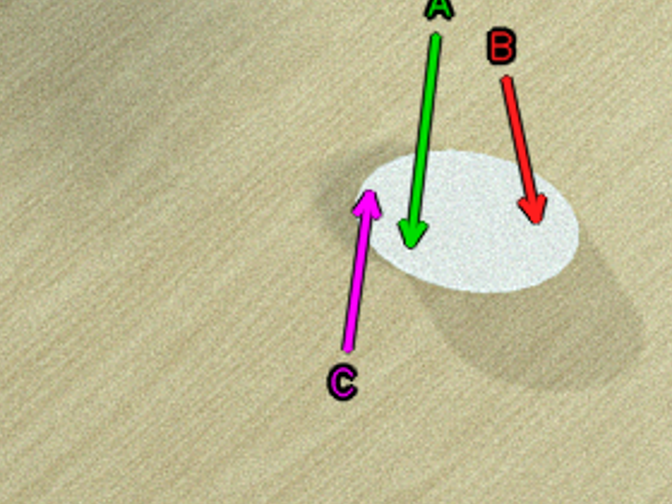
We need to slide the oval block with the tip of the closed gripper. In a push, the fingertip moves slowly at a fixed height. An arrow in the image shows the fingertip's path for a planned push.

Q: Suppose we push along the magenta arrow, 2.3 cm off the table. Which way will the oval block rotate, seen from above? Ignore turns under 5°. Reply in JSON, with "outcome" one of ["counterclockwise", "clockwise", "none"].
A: {"outcome": "clockwise"}
